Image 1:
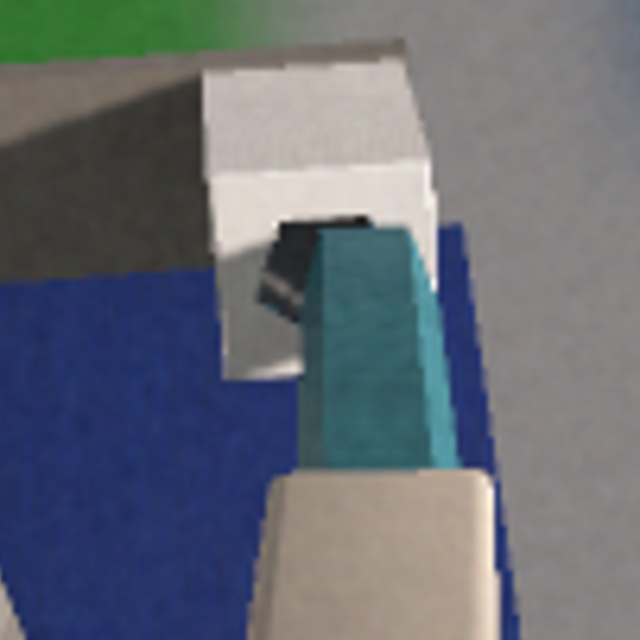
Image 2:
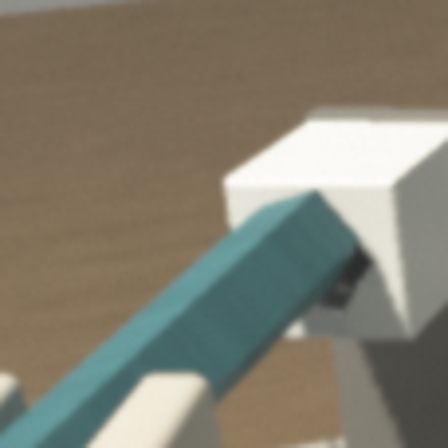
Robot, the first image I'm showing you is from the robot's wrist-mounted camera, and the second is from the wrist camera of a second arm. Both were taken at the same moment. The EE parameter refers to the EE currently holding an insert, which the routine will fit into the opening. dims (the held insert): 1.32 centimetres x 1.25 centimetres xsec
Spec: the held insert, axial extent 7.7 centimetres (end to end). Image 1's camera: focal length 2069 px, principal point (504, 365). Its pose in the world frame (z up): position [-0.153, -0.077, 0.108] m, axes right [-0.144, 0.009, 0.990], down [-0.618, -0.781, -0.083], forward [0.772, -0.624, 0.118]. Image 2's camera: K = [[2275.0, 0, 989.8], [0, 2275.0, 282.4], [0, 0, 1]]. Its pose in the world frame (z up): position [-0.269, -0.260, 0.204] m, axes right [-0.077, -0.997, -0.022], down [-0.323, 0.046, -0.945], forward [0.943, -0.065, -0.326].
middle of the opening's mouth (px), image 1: (326, 274)
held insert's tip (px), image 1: (367, 280)
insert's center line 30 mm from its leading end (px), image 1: (377, 438)
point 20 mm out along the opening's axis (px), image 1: (342, 373)
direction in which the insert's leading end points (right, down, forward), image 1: [-0.08, -0.47, 0.88]
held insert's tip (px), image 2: (307, 237)
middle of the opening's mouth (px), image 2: (317, 261)
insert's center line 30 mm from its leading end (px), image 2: (206, 334)
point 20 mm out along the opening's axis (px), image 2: (252, 315)
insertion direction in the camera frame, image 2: [0.10, -0.33, 0.94]
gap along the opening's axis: 2 mm
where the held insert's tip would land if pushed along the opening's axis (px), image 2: (313, 232)
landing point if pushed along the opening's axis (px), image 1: (366, 271)
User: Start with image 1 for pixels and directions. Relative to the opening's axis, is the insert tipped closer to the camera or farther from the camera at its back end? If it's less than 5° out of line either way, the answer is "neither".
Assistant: neither
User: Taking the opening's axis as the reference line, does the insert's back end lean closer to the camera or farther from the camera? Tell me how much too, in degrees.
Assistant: closer, 1°
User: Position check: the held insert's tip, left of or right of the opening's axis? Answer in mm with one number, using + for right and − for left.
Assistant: 4
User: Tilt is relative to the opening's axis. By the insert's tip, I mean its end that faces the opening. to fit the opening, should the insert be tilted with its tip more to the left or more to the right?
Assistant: left
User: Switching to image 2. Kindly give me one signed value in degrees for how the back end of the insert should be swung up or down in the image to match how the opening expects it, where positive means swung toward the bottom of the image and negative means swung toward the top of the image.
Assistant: -3°
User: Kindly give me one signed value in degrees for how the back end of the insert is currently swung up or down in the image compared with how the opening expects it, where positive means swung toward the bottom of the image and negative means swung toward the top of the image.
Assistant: +3°
